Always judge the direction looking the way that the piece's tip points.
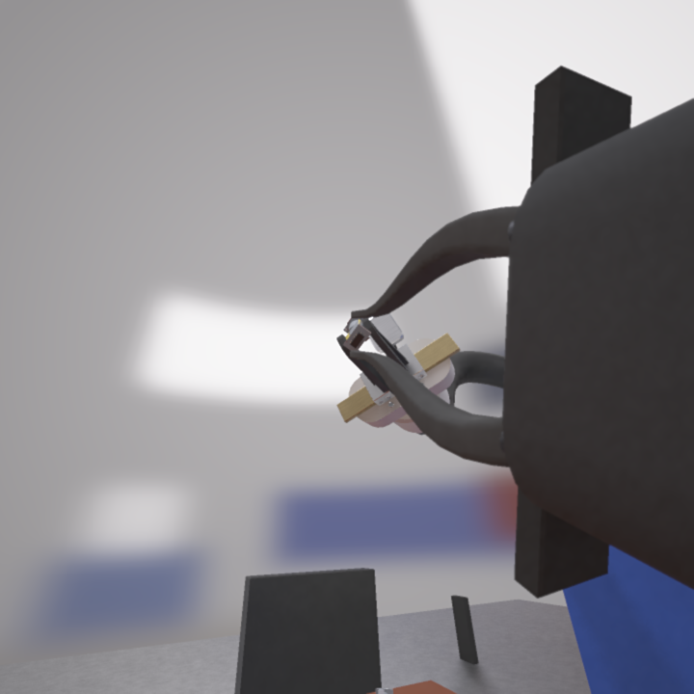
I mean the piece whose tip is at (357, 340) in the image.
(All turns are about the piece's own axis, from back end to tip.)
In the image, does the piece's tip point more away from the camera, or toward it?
Toward

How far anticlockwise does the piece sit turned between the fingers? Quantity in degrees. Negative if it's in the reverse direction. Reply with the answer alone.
-19
